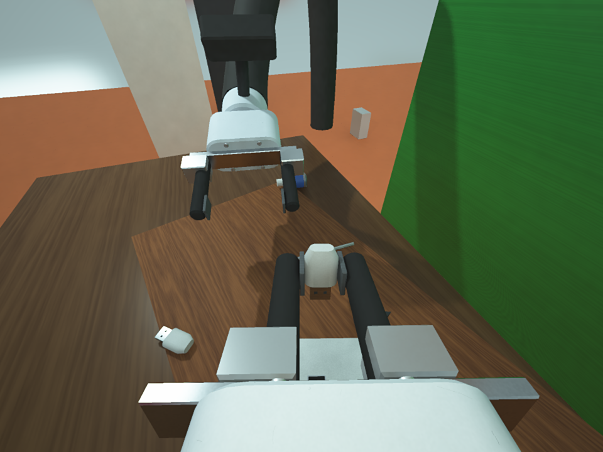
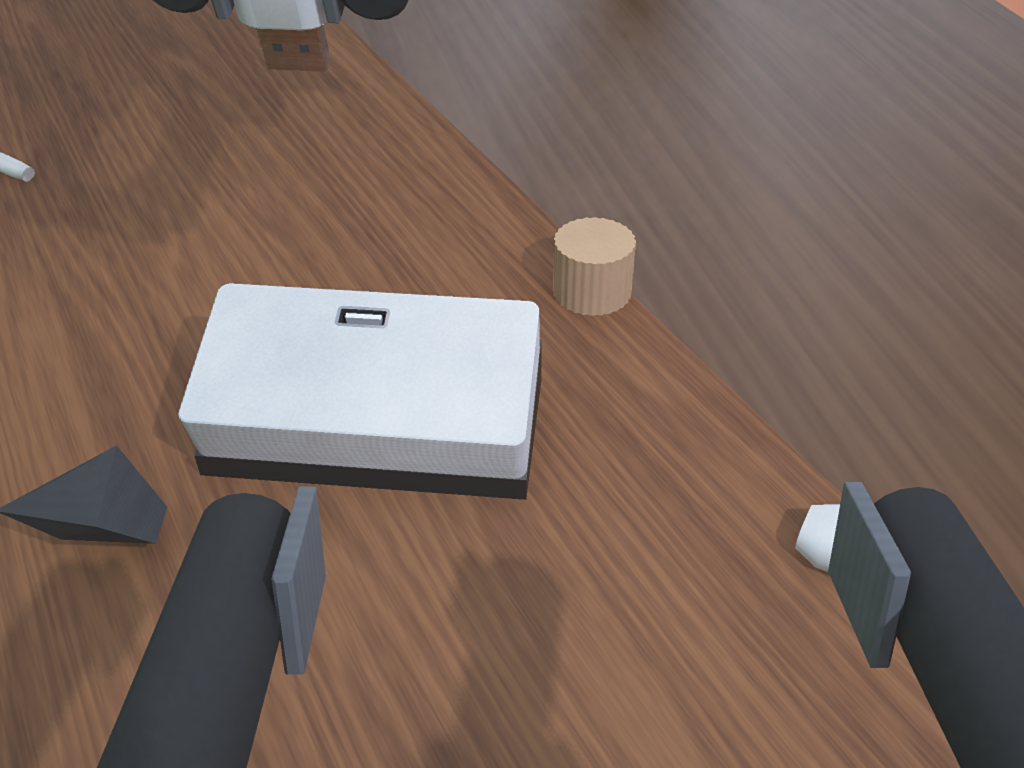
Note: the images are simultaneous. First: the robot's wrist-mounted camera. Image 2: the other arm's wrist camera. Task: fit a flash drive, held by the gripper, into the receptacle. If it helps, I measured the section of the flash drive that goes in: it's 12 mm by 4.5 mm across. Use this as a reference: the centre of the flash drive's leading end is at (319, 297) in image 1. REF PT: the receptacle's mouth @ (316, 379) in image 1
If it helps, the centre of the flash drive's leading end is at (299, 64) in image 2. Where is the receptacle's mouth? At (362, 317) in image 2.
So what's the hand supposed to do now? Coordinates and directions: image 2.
It's lined up and straight, so slide it straight in.
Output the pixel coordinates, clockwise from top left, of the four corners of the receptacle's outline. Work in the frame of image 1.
(308, 376), (324, 376), (325, 382), (308, 383)
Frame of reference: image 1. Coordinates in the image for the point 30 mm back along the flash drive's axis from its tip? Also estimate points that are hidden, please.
(321, 255)
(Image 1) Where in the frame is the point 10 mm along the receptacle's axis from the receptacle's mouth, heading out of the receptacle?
(317, 371)
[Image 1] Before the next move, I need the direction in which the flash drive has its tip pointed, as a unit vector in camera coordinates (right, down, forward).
[0.00, 0.88, 0.48]
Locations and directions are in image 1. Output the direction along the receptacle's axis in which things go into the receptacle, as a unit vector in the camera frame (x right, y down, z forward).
[0.00, 0.88, 0.48]
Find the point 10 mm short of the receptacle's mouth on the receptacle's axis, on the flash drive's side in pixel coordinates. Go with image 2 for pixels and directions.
(356, 293)
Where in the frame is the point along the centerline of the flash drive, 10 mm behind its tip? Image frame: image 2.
(288, 21)
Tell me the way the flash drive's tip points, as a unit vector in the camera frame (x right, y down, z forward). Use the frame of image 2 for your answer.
[0.03, 0.55, 0.83]
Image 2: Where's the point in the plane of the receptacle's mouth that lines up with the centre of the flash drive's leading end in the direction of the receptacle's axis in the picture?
(362, 317)
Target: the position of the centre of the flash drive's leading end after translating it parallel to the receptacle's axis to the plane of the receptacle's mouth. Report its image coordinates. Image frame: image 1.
(316, 379)
